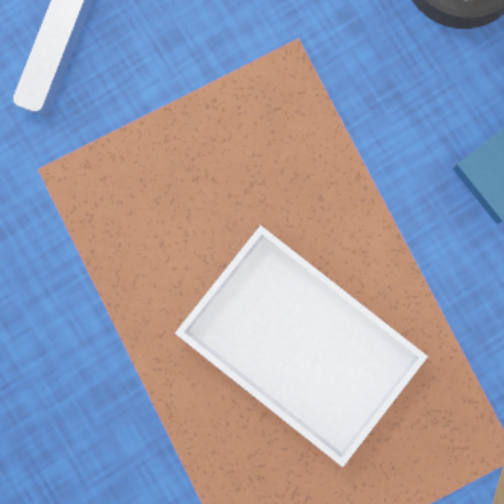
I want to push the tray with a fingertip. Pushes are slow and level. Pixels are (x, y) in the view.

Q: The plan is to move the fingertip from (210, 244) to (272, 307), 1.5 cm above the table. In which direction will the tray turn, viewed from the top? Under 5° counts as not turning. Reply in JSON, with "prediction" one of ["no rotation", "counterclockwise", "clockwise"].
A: {"prediction": "no rotation"}
